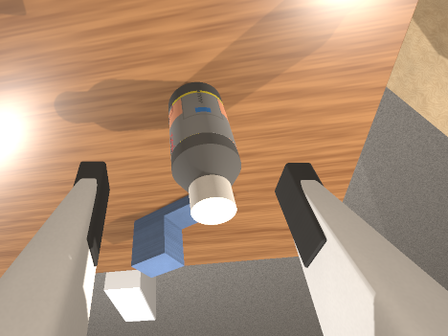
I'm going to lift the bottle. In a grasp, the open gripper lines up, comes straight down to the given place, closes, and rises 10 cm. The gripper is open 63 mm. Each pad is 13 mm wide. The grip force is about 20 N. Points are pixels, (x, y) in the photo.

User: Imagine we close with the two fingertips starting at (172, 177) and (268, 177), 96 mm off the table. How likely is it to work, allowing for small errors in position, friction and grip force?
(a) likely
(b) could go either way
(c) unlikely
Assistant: a
